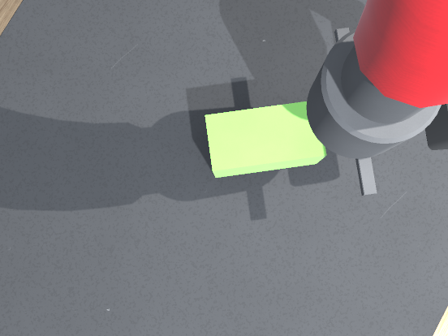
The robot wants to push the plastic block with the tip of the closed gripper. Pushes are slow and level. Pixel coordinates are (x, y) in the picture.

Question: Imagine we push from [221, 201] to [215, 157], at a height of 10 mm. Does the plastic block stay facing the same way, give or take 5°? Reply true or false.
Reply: false
